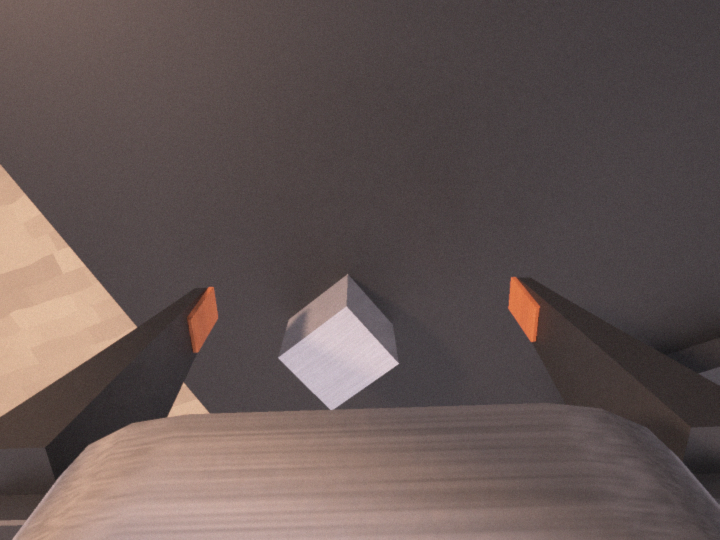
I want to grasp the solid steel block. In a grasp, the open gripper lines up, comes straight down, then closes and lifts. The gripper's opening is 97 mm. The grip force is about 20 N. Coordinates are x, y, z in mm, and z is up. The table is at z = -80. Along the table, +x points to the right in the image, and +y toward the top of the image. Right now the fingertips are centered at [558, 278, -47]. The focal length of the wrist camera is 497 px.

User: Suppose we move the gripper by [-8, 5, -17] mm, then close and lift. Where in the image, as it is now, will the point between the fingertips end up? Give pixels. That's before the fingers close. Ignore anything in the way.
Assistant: [339, 264]

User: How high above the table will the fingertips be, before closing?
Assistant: 15 mm

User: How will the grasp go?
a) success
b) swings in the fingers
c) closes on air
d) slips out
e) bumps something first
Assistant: c

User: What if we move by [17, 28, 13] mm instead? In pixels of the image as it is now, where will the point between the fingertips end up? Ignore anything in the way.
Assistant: [424, 227]

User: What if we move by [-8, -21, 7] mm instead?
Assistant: [337, 364]

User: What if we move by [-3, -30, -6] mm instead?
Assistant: [353, 365]

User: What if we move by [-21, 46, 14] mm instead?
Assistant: [285, 164]
